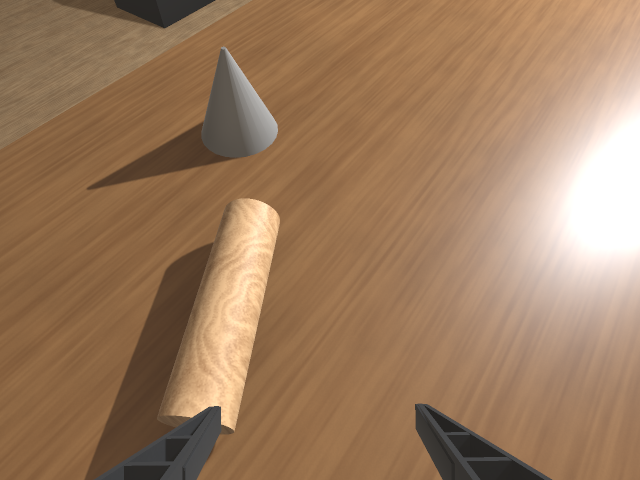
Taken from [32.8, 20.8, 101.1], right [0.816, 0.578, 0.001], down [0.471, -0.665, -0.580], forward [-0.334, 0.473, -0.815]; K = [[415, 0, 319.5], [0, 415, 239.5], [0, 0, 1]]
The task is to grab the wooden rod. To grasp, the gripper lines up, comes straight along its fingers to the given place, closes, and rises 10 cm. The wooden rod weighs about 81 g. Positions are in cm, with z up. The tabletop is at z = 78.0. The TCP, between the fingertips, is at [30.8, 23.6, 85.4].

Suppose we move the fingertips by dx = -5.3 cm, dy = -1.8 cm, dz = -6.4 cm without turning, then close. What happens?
It's held firmly, and lifts cleanly.

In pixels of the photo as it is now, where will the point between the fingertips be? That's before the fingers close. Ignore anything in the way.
[211, 413]

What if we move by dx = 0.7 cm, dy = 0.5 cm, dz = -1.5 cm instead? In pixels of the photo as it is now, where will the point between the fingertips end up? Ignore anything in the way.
[340, 426]

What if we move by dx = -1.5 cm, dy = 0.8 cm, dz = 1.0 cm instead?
[297, 364]

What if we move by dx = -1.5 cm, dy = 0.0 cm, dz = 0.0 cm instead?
[286, 392]
